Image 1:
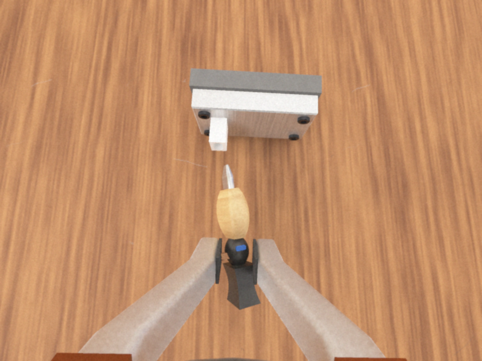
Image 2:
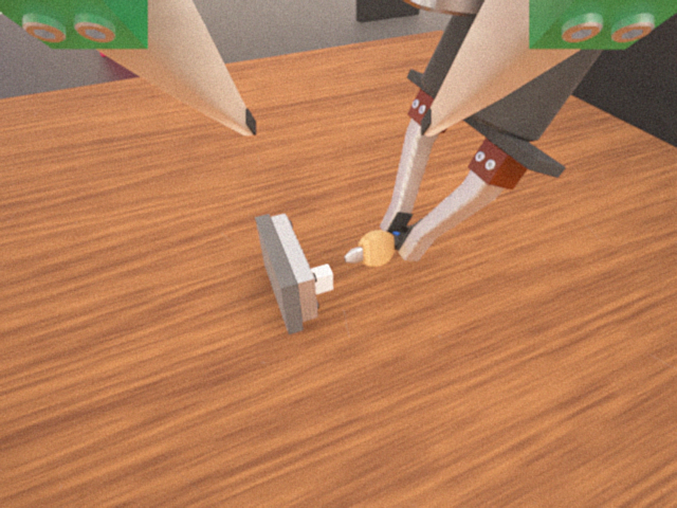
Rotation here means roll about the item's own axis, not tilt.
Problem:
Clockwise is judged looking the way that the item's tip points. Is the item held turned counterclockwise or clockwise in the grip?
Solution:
Clockwise
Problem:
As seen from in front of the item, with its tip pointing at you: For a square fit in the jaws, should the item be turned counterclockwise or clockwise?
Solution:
Clockwise
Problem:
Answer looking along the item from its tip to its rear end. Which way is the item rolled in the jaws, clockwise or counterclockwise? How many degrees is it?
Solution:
Counterclockwise, 22°
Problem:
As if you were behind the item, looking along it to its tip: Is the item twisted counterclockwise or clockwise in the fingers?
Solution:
Clockwise
